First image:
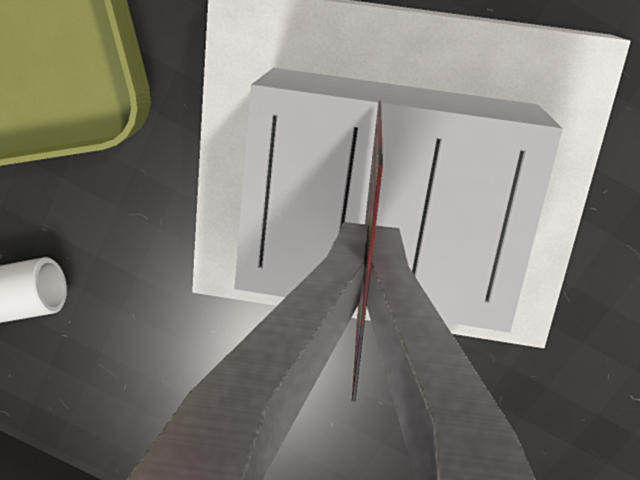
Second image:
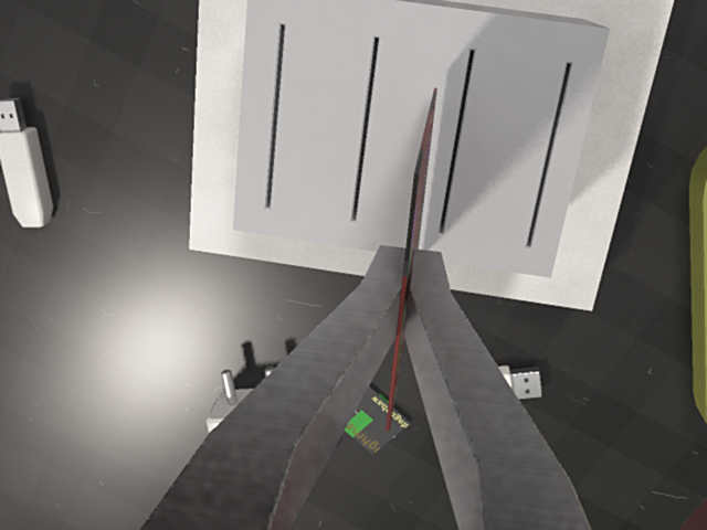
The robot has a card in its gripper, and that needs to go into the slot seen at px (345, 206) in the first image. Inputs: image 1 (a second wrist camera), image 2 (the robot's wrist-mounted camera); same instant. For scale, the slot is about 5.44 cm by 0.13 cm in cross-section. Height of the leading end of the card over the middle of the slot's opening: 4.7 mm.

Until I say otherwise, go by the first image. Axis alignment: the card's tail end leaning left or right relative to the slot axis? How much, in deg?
1° right
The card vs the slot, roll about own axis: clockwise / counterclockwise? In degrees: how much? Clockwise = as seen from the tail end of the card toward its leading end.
2° counterclockwise
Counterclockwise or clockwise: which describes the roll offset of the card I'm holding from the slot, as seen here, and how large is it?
Counterclockwise, 2°.
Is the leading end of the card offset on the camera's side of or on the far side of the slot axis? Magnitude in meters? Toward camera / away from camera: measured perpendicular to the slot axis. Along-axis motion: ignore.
0.011 m to the camera's side
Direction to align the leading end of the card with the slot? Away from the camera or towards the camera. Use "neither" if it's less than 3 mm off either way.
Away
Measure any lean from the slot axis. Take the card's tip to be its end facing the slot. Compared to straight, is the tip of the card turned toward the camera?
No
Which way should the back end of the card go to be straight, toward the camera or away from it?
Away from the camera, by 2°.
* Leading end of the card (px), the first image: [370, 184]
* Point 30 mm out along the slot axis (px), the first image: [337, 238]
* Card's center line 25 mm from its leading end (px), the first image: [369, 206]
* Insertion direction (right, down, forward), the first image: [0.11, -0.37, 0.92]
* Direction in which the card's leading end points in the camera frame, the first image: [0.08, -0.34, 0.94]
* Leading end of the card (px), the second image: [424, 181]
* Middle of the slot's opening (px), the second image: [455, 146]
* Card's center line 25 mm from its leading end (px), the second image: [419, 208]
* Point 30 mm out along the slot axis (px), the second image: [457, 172]
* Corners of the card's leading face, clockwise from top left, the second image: [433, 92], [436, 93], [416, 262], [413, 261]
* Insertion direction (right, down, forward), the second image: [0.11, -0.37, 0.92]
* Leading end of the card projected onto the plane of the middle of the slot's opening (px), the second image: [425, 177]
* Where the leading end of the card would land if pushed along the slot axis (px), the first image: [371, 180]
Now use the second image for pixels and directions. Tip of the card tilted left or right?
Right
